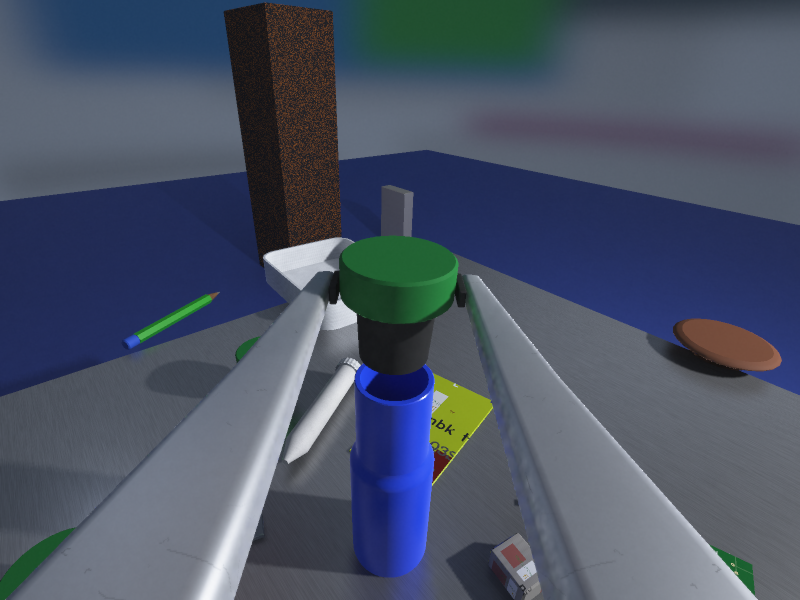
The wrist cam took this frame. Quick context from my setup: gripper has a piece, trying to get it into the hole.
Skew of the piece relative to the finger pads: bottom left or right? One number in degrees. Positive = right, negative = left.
-2
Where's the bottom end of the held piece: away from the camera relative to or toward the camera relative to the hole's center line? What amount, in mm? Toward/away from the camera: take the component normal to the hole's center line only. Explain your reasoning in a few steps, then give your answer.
Bottom at [393, 352], hole at [394, 377]
Gap along the axis ≈ 19.2 mm
Pushed straight in, it lands at [392, 389]
Its miss has a component of 11.9 px toward the camera
Scale that way ≈ 1.51 px/mm
Offset = 11.9 / 1.51 = 7.9 mm
=> Toward, 7.9 mm
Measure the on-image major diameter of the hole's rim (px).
69 px
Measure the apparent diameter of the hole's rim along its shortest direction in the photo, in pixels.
44 px
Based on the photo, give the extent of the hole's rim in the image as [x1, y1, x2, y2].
[360, 356, 428, 400]
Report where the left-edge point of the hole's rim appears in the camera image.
[360, 376]
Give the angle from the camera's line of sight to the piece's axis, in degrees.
53°
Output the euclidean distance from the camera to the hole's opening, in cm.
18.8 cm
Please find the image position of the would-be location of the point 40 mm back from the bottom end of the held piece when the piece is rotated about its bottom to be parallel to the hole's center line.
[396, 261]
